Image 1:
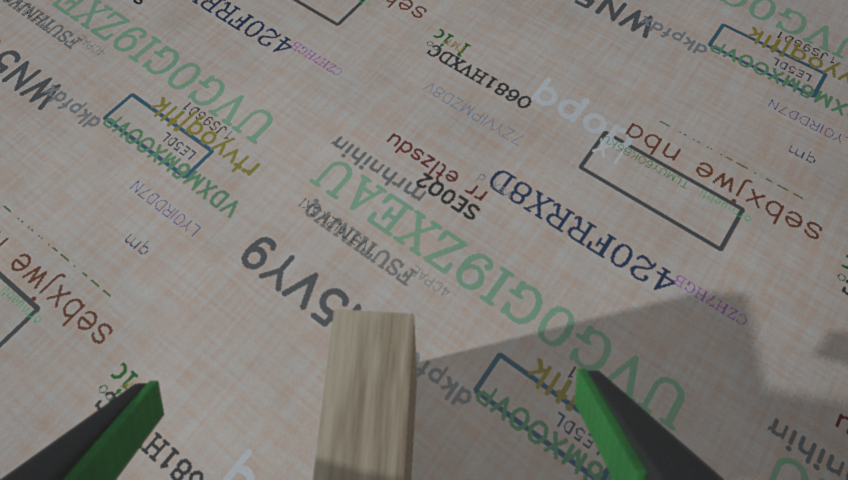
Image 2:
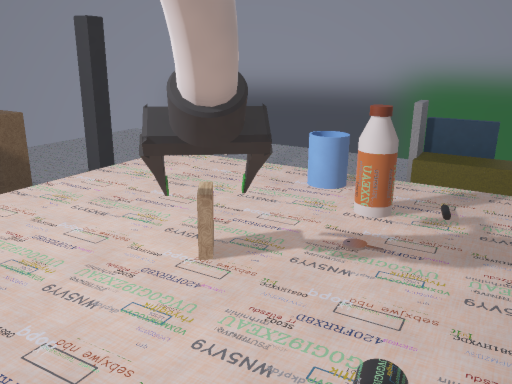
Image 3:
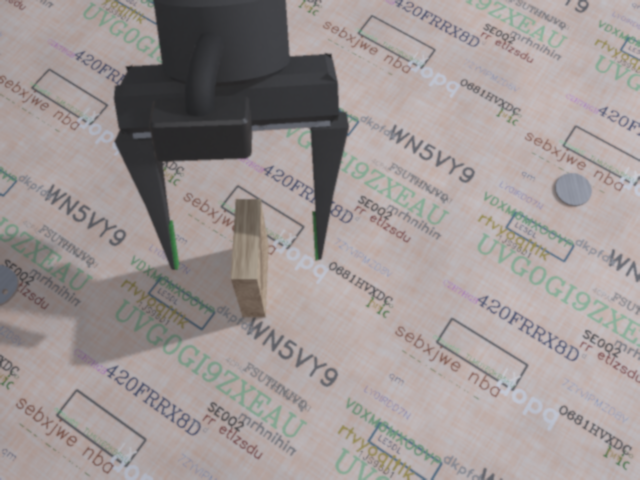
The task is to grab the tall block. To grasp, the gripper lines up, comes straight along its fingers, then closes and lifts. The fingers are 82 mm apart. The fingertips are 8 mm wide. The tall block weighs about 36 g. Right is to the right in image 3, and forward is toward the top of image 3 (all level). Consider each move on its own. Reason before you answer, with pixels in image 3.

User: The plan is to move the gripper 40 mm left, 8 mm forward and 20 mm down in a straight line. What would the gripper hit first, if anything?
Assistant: Path of the gripper's tip: (246, 262) to (187, 262)
Height above the table: 66 mm to 46 mm
After 36 mm, a finger hits the tall block at (260, 213).
Answer: The tall block

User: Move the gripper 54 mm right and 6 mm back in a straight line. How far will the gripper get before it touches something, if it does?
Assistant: Path of the gripper's tip: (246, 262) to (336, 272)
Height above the table: 66 mm to 66 mm
After 34 mm, a finger hits the tall block at (232, 275).
Answer: About 34 mm

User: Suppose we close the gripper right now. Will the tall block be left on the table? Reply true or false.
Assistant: Open fingertips: (178, 267) and (314, 257)
Their height above the table: 66 mm
Way in: clear.
The fingers overlap it by 15 mm from their tips.
Width at the pads: 16 mm
Once gripped, the pads press on it head-on.
Weight: about 36 g
Center of mass: (251, 260)
The pads can hold that.
Answer: false
